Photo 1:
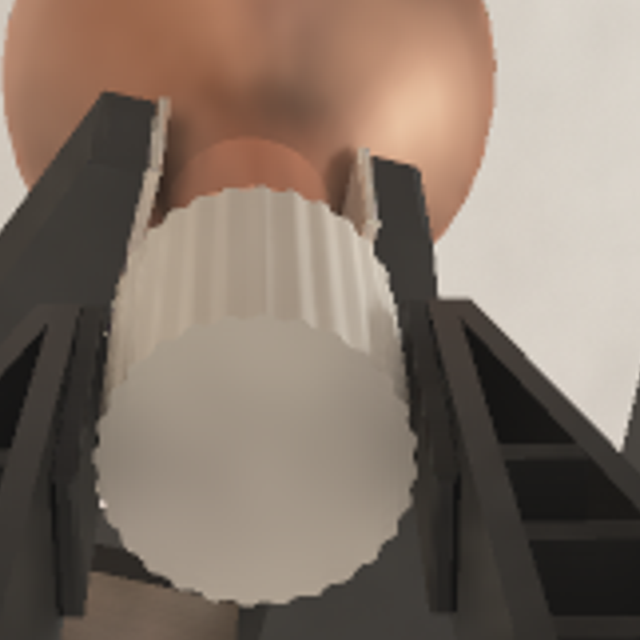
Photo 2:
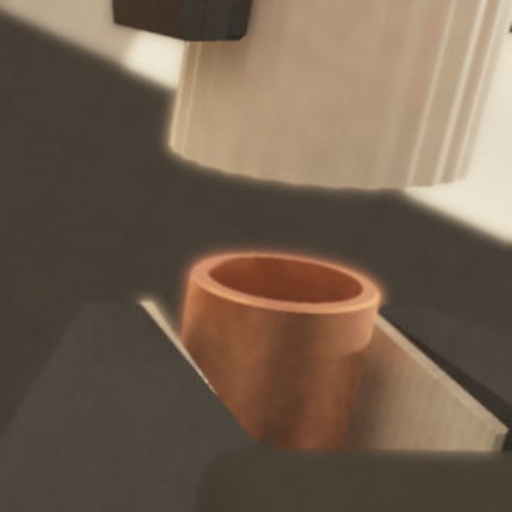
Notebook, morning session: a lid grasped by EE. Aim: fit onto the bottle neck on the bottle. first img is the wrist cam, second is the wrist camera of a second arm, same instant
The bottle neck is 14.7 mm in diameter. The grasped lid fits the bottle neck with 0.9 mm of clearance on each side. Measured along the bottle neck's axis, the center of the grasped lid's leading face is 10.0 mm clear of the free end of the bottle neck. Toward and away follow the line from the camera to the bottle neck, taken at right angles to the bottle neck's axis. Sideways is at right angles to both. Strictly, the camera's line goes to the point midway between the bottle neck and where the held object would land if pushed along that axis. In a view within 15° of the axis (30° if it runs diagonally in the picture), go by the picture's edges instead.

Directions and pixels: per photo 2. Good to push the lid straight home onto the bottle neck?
Yes. It's lined up and straight, so push it straight on.
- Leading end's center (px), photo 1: x=254, y=319
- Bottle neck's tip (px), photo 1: x=248, y=272
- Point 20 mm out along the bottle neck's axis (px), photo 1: x=247, y=375
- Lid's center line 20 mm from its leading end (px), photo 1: x=255, y=434
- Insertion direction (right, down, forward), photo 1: [0.01, -0.40, 0.92]
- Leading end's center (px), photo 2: x=313, y=155
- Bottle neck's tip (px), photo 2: x=283, y=278
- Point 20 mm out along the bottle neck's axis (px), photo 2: x=336, y=19
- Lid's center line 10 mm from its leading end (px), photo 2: x=341, y=19
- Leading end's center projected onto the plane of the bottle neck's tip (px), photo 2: x=287, y=277
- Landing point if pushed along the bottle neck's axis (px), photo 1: x=254, y=270
